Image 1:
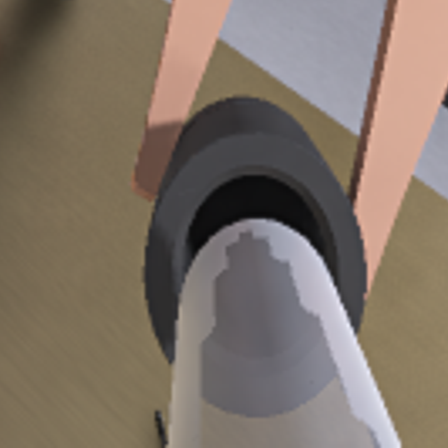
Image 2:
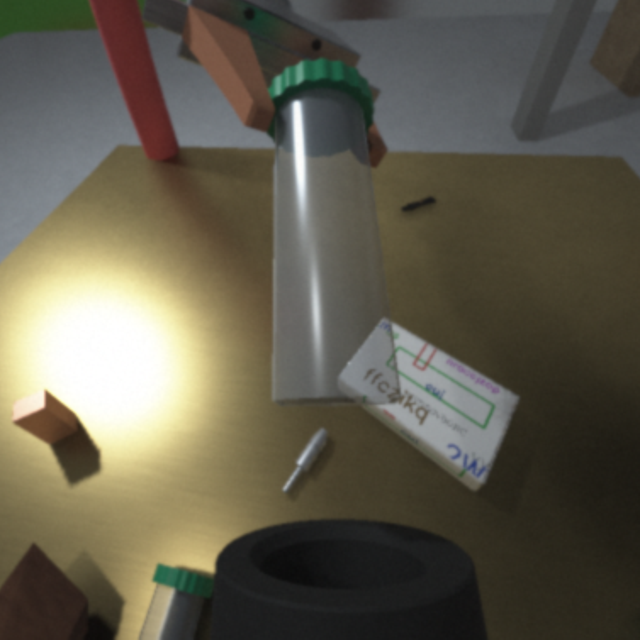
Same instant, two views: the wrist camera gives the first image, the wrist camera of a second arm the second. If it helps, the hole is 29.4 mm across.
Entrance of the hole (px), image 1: [255, 266]
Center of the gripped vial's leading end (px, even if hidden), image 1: [258, 317]
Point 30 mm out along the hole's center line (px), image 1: [267, 332]
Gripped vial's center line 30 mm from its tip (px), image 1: [273, 413]
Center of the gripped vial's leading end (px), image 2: [336, 404]
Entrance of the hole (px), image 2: [340, 549]
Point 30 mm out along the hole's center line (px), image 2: [330, 375]
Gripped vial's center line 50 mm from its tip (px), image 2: [323, 204]
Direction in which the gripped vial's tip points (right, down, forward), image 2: [0.02, 0.89, -0.45]
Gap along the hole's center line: 24 mm
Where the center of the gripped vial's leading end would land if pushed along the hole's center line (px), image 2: [345, 549]
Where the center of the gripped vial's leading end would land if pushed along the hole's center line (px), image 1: [250, 266]
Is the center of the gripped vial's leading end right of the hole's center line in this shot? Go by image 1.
No
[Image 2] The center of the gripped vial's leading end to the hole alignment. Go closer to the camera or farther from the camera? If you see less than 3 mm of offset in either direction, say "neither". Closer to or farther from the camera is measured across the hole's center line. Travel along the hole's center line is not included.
neither
